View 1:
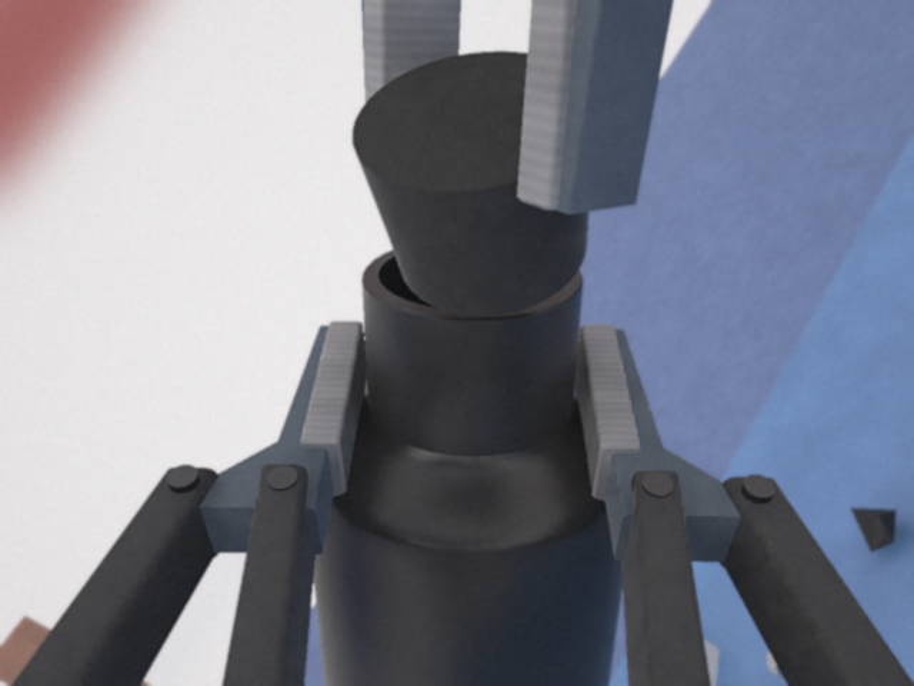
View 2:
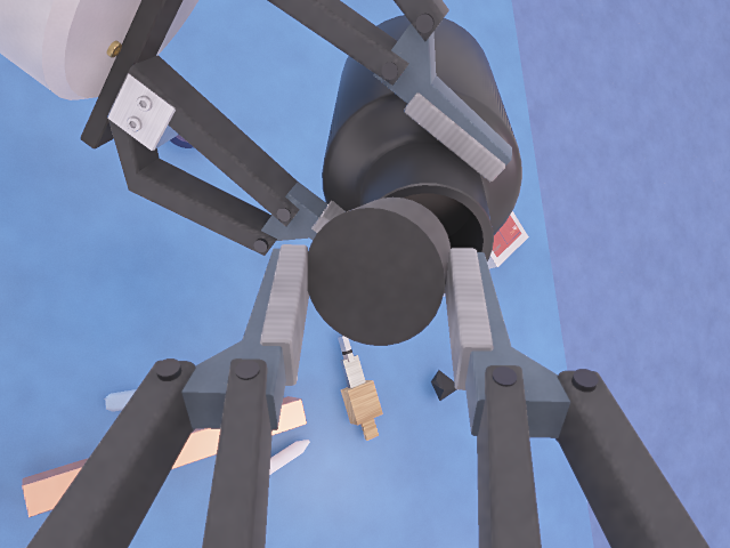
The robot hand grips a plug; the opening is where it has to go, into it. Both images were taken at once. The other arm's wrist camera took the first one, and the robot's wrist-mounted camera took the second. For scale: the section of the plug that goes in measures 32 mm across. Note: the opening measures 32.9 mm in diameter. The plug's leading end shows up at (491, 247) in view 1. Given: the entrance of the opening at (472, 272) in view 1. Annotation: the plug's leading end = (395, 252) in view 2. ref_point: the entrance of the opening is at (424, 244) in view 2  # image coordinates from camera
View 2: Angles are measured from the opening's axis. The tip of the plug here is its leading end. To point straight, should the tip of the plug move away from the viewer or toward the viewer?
toward
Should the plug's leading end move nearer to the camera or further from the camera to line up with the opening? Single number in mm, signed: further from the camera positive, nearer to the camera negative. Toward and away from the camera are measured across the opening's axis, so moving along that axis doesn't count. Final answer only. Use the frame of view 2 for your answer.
3
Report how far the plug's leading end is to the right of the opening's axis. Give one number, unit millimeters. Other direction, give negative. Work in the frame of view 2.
-8
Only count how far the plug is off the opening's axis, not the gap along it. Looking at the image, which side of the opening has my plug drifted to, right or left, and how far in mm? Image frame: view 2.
Left, 8 mm
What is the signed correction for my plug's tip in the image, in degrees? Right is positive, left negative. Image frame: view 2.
-11°
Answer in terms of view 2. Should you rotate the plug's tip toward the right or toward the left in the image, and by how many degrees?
Toward the left, 11°
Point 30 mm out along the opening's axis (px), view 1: (475, 94)
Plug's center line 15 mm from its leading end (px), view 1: (480, 170)
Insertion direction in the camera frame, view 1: [-0.01, 0.89, 0.45]
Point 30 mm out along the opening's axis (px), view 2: (429, 313)
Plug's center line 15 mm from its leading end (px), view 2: (382, 268)
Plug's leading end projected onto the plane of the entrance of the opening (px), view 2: (395, 237)
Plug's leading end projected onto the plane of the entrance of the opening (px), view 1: (490, 290)
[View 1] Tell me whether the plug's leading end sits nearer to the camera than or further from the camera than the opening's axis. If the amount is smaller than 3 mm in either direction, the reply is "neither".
Nearer
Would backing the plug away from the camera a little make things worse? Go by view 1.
No
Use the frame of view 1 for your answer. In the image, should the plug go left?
Yes
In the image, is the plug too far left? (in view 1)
No
